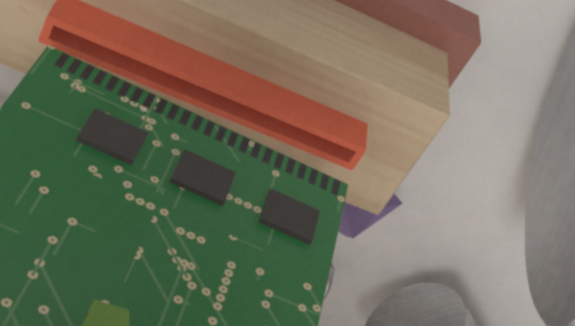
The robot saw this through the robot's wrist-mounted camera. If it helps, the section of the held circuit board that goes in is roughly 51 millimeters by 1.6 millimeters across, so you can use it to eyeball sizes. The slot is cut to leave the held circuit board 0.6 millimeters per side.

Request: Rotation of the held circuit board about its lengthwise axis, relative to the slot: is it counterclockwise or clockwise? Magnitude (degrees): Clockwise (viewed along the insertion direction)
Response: Counterclockwise, 1°
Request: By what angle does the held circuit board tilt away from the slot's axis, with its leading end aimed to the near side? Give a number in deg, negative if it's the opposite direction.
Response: 0
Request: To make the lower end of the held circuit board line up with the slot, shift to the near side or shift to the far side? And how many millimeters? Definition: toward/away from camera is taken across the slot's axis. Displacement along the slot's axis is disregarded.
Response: Near side, 0.1 mm
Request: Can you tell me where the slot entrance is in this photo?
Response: (208, 97)
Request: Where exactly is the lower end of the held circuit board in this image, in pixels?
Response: (202, 119)
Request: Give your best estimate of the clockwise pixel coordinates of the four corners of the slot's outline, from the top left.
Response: (53, 25), (356, 151), (349, 162), (48, 38)
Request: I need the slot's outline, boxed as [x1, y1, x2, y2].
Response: [48, 25, 356, 162]
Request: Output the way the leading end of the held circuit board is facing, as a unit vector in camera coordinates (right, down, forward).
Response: [0.09, -0.57, 0.81]
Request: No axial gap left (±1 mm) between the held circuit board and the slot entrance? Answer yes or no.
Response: No
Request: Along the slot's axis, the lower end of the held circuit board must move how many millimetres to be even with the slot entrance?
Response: 5.7 mm
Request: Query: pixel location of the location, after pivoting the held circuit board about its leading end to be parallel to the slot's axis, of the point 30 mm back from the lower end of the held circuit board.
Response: (161, 258)
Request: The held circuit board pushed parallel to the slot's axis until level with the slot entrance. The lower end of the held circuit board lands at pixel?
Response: (208, 98)
